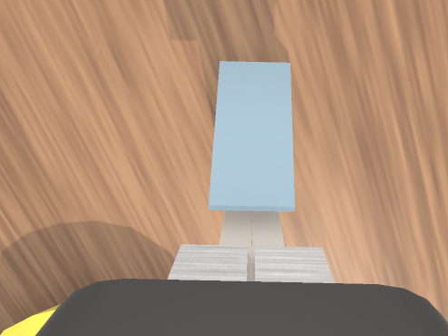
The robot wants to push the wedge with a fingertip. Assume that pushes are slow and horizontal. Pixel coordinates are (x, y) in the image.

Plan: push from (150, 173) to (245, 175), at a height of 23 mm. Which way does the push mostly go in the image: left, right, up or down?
right

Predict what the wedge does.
It slides, and turns counterclockwise by about 20° (seen from above).
